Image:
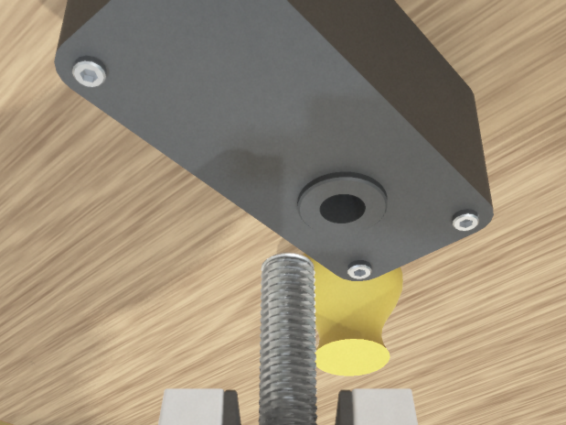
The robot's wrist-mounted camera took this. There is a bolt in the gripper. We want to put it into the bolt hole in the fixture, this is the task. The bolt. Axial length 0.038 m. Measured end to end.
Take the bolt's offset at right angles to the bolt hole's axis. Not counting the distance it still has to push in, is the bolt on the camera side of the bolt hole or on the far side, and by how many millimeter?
On the camera side, 19.2 mm.
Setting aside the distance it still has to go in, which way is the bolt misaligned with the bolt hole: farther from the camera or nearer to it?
Nearer
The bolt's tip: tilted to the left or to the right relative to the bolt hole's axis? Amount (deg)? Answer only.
0°
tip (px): [288, 266]
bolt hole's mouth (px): [342, 209]
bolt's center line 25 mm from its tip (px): [288, 423]
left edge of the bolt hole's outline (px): [319, 209]
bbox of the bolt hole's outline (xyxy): [319, 194, 365, 223]
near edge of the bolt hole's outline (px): [342, 194]
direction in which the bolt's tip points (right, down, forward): [0.00, -0.86, 0.51]
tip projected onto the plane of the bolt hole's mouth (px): [288, 135]
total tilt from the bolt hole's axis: 0°
